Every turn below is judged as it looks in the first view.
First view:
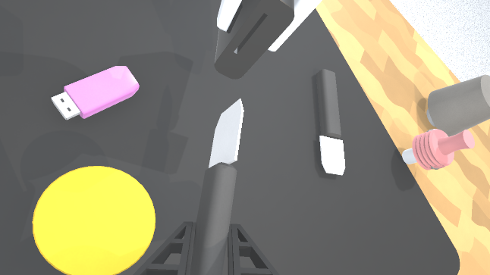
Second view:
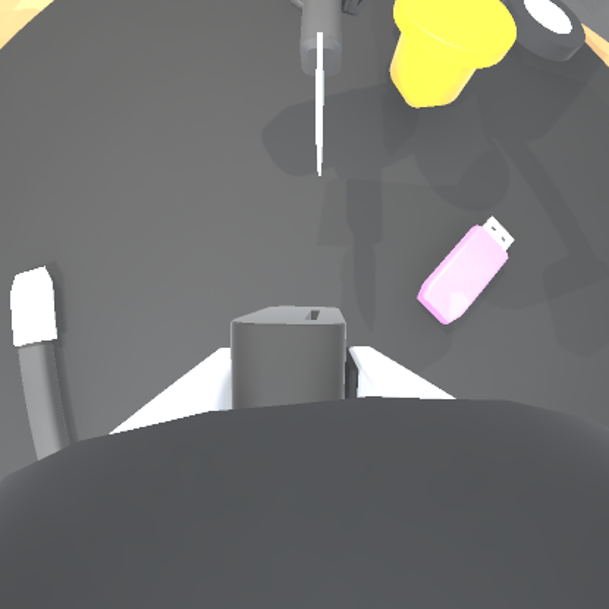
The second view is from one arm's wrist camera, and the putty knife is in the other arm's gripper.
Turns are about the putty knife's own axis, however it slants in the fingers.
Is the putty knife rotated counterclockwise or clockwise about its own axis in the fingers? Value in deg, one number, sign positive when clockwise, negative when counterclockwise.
27
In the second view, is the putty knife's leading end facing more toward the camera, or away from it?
Toward
